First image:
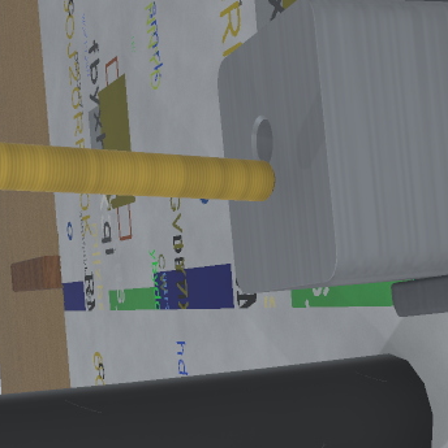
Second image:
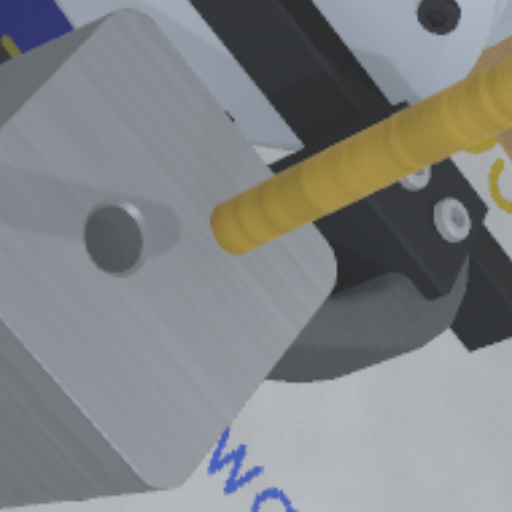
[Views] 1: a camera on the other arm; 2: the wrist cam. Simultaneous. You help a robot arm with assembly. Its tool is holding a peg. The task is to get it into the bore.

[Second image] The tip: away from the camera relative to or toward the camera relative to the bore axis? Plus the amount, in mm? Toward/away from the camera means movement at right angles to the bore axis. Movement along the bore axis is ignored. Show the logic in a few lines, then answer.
The second image: tip at [227, 230], bore at [117, 237]
The first image: tip at [266, 181], bore at [261, 142]
Let g be the gap along the axis, d the offset away from the second image's camera, and s the offset downward in the second image
s ≈ 2.1 mm
In the second image it looks 9.3 mm out along the axis: 0.57 g + 0.82 d - 0.01 s = 9.3
In the first image it looks -0.5 mm out along the axis: 0.91 g - 0.39 d + 0.12 s = -0.5
Solving: g = 3.1 mm, d = 9.2 mm
Final answer: away, 9.2 mm

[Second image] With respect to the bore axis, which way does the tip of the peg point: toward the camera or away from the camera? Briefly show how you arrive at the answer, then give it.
If it were straight, the peg would be seen about 38° from end-on
It's seen about 45° from end-on
Its rear end leans 45 - 38 = 7° away from the camera, so its tip points toward the camera
Final answer: toward
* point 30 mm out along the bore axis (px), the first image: [25, 148]
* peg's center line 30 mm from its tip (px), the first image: [22, 167]
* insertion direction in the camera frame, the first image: [0.93, -0.09, 0.36]
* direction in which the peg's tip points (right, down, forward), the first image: [0.87, -0.02, 0.50]
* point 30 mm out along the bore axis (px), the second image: [343, 170]
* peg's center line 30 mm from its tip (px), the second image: [478, 107]
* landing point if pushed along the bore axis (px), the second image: [207, 236]
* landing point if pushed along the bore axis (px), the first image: [290, 180]

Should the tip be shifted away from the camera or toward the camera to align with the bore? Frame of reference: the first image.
away

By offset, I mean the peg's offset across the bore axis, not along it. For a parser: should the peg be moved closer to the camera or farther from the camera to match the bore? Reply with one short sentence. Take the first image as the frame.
It should be moved farther from the camera.

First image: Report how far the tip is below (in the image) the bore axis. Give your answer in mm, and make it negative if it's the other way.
4.8
